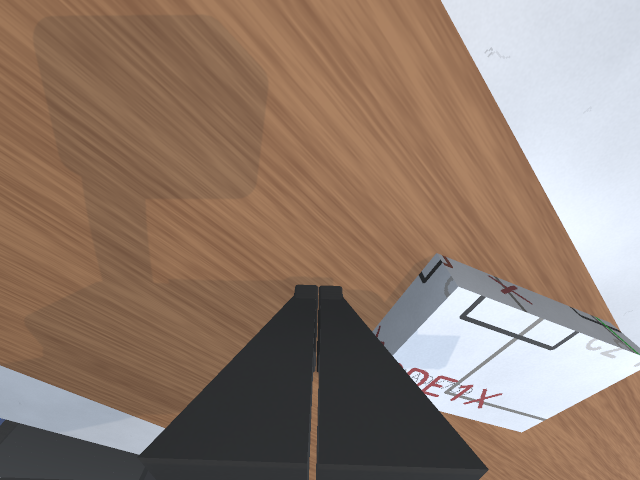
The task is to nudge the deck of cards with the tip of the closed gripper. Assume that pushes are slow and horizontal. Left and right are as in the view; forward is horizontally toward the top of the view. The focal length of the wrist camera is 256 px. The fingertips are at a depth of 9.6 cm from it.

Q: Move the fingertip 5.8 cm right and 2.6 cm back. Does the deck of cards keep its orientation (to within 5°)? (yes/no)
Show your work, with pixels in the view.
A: The push goes from [318, 294] to [456, 342].
In the view, it goes mostly right.
The center of mass is at [485, 356]. Projected to the push's height, it's at [482, 351].
The push's line passes through the center of mass.
Pushing right, through the center of mass, slides it with almost no turn.
Answer: yes

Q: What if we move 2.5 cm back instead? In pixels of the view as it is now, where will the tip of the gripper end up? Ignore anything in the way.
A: [318, 338]
